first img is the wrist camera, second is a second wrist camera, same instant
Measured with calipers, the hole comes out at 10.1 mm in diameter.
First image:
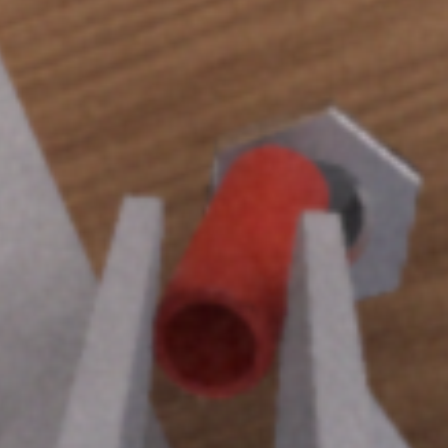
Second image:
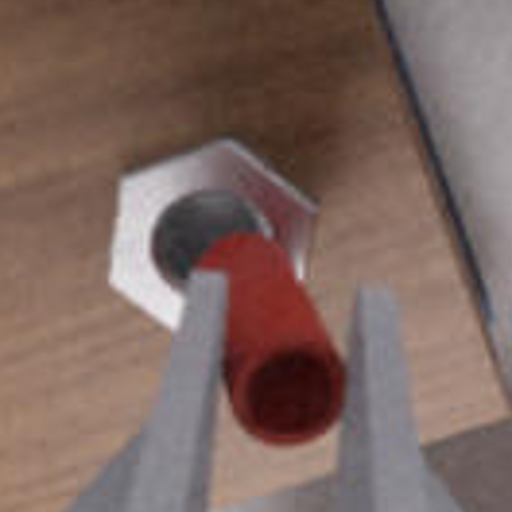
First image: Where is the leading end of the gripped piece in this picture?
[275, 195]
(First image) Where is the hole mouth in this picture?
[309, 220]
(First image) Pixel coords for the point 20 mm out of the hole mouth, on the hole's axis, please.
[316, 319]
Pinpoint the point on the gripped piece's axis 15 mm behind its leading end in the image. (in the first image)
[241, 273]
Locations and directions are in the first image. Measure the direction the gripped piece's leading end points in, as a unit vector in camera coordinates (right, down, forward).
[0.19, -0.35, 0.92]
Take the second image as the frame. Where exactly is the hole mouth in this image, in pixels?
[211, 247]
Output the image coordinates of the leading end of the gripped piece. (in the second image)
[244, 280]
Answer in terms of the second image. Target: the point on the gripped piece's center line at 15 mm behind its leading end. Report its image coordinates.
[268, 338]
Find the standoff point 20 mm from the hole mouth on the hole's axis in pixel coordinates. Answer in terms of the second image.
[193, 337]
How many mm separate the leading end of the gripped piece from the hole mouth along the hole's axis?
1.1 mm
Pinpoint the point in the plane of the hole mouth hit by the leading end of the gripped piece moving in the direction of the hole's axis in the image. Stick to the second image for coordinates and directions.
[244, 275]
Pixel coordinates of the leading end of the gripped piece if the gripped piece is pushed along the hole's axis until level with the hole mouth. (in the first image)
[275, 191]
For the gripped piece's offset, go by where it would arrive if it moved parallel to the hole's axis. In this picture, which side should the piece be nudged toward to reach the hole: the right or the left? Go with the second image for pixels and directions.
It should be nudged toward the left.
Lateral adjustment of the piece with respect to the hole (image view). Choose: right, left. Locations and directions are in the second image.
Left
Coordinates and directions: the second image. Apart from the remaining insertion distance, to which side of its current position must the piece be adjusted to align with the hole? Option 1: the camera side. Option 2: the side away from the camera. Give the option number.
1
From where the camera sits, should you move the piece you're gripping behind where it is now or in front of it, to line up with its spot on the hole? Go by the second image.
In front
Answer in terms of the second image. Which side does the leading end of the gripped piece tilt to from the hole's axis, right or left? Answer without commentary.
left
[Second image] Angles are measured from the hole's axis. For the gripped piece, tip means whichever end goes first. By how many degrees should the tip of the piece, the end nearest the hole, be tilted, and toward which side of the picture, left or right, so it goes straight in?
10° to the right
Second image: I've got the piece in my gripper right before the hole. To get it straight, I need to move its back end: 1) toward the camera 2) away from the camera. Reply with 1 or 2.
2
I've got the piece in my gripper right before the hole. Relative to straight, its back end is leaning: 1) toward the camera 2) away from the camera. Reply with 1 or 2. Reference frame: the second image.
1
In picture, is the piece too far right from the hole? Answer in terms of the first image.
No
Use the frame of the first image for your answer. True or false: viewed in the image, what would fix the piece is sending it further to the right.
True
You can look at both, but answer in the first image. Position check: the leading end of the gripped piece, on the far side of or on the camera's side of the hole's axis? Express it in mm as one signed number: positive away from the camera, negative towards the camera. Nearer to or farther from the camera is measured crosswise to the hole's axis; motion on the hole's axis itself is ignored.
-3.1
